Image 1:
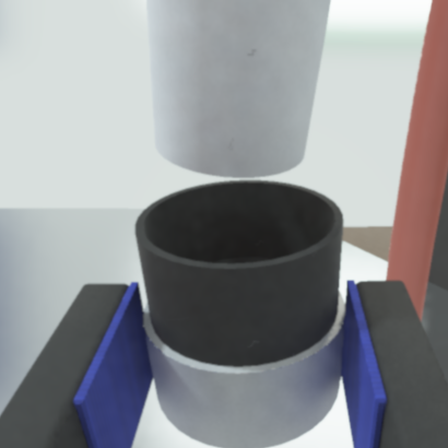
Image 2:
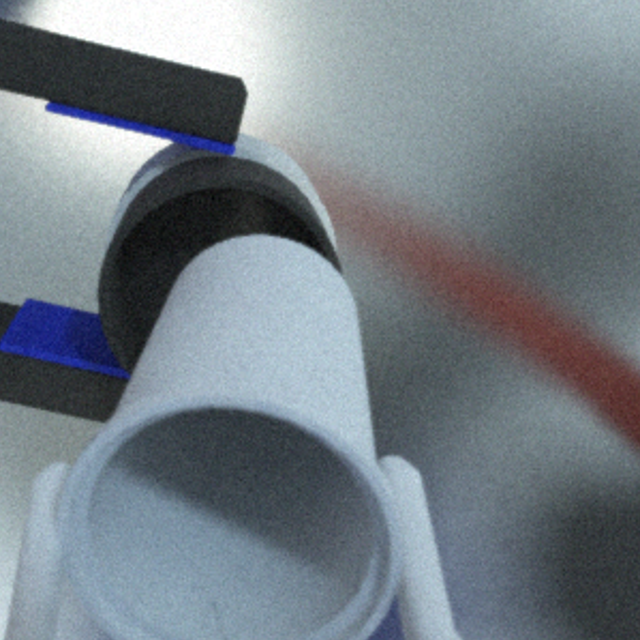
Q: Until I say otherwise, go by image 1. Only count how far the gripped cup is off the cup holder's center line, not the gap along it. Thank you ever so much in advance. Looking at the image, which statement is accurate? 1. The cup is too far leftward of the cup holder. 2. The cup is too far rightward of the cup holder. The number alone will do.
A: 1
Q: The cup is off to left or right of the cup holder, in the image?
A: Left
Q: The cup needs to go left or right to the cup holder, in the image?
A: Right
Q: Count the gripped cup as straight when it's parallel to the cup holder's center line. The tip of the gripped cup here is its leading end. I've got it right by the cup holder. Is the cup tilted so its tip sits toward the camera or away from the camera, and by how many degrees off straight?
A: Tip away from the camera, 6°
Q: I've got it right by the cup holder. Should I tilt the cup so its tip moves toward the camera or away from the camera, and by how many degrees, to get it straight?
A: Tip toward the camera, 6°
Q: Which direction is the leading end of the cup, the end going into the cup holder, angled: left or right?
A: left
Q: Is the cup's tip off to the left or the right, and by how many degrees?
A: The left, 6°
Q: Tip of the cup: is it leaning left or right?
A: Left.
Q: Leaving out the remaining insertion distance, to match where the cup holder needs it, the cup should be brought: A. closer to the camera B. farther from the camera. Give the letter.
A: A
